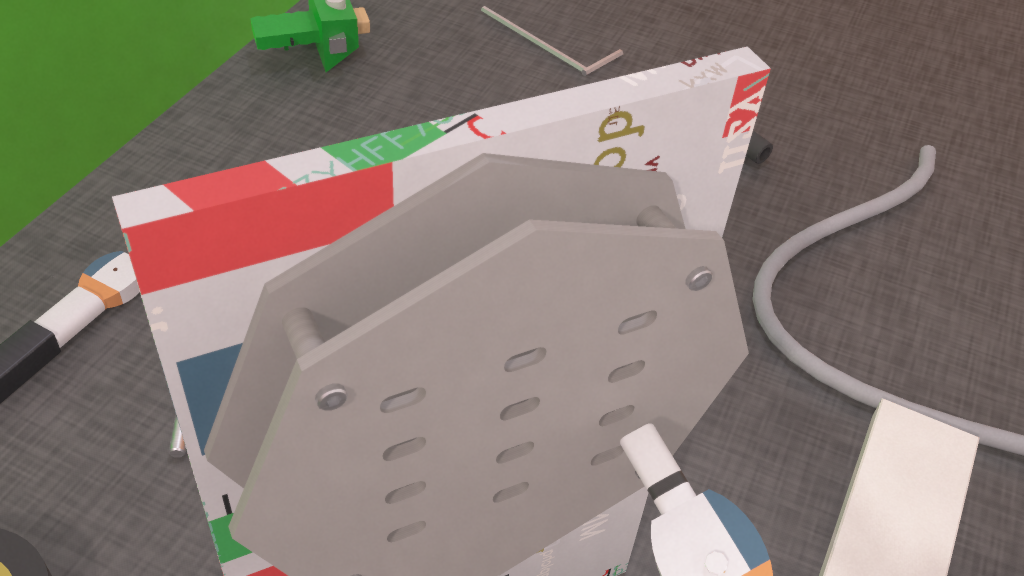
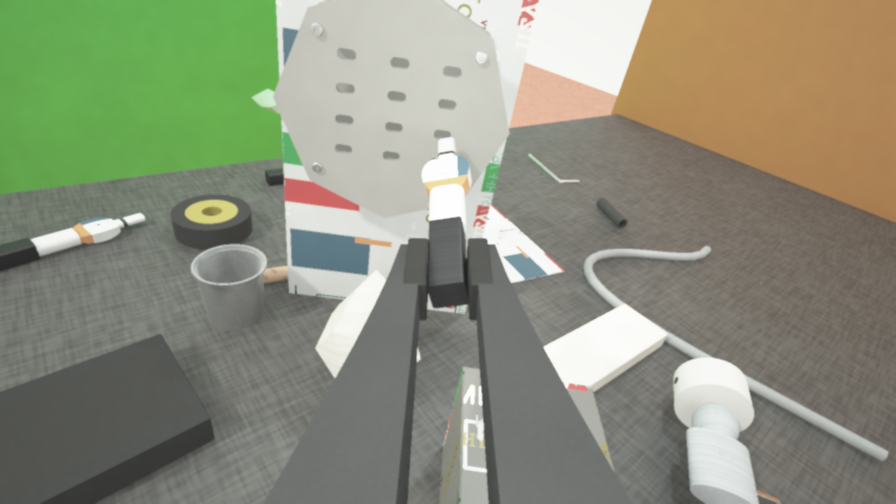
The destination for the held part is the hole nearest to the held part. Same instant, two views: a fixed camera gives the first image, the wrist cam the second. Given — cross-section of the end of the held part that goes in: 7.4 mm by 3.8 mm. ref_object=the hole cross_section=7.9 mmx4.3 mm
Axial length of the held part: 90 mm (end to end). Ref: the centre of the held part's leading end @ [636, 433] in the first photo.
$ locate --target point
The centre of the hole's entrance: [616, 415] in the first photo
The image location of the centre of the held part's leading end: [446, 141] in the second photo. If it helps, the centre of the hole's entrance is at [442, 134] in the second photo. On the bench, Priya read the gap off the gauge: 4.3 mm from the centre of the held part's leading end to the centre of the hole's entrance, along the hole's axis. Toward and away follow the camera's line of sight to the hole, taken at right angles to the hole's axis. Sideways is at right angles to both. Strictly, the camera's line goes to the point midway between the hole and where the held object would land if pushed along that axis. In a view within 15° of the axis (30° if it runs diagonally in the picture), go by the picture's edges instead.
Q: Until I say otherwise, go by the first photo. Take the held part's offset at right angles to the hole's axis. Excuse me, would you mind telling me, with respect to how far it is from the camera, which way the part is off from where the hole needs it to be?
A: Too far from the camera
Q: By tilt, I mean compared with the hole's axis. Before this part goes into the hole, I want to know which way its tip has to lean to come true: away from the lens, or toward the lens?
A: Away from the lens
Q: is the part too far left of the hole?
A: no
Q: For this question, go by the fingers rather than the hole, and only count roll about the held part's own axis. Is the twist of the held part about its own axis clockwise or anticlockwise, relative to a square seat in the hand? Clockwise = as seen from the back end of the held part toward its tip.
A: Anticlockwise
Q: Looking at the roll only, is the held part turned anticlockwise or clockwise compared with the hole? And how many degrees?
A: Anticlockwise, 19.5 degrees
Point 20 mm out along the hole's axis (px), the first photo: [670, 497]
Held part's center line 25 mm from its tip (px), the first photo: [704, 547]
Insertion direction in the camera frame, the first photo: [-0.43, -0.67, 0.60]
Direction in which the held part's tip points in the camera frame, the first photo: [-0.44, -0.77, 0.46]
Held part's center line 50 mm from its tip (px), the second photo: [447, 212]
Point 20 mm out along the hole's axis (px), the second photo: [442, 151]
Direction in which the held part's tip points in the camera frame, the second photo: [-0.01, -0.69, 0.72]
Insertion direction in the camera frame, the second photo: [0.00, -0.55, 0.83]
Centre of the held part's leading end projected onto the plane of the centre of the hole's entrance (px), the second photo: [446, 138]
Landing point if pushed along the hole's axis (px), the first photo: [625, 416]
